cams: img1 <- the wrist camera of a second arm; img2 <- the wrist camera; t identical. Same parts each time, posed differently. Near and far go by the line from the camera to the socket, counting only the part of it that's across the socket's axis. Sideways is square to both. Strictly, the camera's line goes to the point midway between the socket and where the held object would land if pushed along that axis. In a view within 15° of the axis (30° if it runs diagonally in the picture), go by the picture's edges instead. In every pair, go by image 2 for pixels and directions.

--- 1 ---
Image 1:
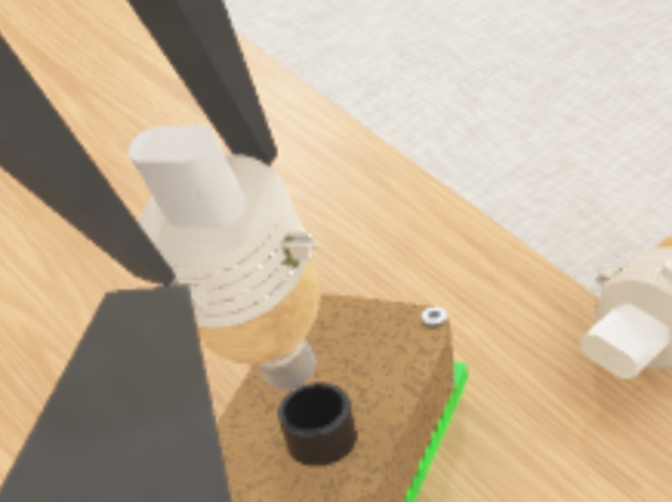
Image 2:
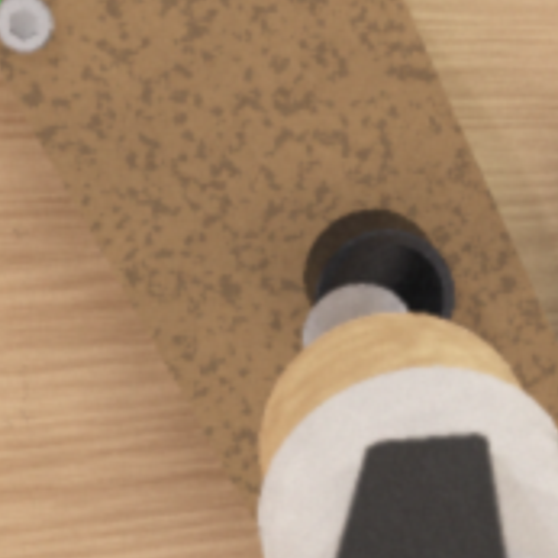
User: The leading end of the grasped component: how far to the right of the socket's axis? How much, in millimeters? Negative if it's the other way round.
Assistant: -5.0
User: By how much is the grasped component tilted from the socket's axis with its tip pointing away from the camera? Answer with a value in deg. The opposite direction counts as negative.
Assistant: -11
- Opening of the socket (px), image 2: (386, 300)
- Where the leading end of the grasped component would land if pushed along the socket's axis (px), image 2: (344, 306)
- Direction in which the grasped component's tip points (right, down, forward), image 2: [-0.22, -0.52, 0.82]

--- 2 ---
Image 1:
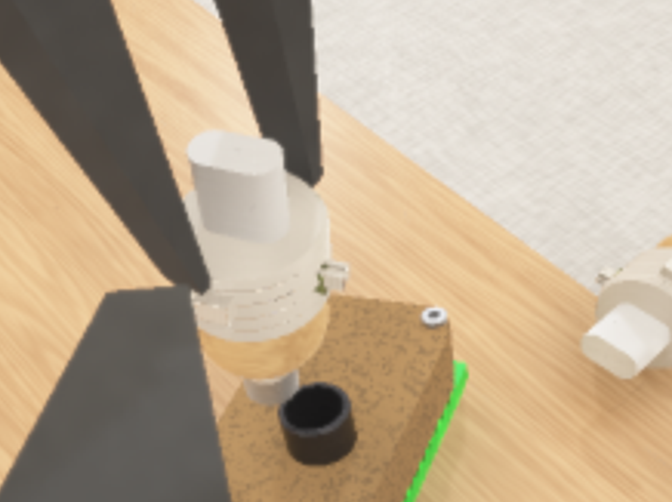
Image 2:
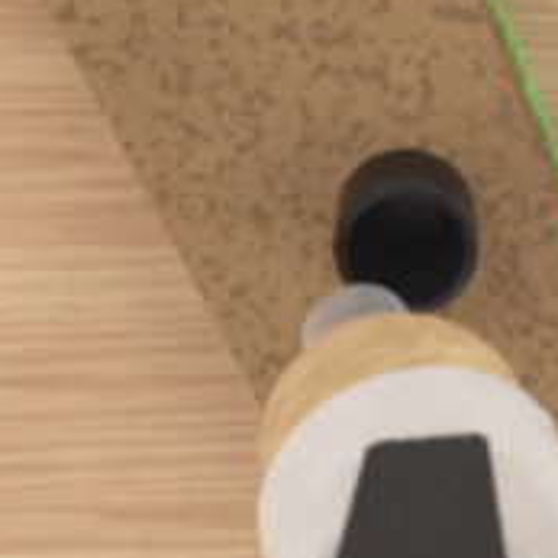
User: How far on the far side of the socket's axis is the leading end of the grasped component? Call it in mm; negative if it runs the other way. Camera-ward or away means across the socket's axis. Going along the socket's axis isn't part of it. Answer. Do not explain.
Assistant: +6.5
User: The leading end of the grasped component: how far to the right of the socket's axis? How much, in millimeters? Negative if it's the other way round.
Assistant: -5.6
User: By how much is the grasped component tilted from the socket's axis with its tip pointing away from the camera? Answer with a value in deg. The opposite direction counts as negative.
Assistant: -2
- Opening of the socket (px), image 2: (405, 251)
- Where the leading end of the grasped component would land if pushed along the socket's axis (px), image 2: (359, 297)
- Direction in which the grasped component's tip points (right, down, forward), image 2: [-0.22, -0.52, 0.82]
